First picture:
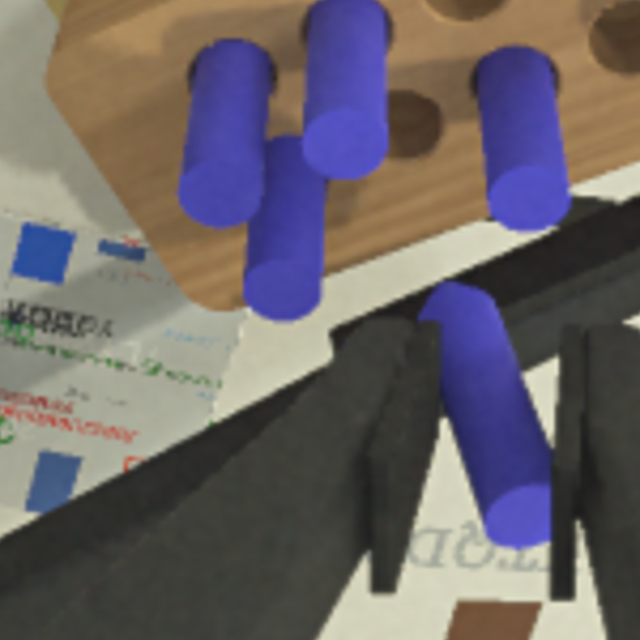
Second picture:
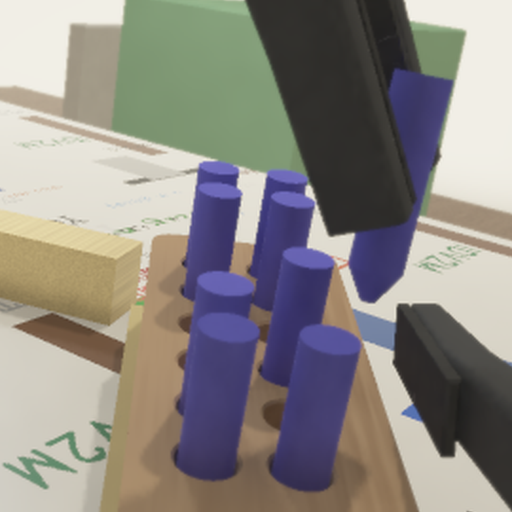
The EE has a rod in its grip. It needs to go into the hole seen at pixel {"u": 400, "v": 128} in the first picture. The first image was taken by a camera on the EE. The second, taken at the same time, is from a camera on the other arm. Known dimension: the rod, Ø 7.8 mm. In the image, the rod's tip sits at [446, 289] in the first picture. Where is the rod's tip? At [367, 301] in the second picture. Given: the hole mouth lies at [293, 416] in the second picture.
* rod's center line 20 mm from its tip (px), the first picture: [496, 427]
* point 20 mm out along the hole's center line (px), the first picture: [403, 247]
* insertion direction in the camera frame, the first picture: [-0.07, -0.64, 0.77]
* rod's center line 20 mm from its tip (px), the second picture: [402, 159]
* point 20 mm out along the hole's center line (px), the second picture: [319, 293]
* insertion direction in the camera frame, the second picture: [-0.13, 0.90, 0.42]
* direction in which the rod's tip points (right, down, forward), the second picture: [-0.19, 0.95, 0.25]
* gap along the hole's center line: 19 mm
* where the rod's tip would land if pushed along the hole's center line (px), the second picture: [340, 417]
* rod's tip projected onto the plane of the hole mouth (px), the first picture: [439, 174]
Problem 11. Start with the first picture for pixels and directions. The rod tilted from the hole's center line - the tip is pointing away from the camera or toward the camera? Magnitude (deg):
0 degrees
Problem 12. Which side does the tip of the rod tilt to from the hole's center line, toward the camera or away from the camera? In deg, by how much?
0 degrees
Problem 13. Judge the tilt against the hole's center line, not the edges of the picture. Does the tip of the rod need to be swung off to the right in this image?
Yes.
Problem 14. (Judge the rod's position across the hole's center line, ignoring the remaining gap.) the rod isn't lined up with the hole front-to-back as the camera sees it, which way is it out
back, away from the camera
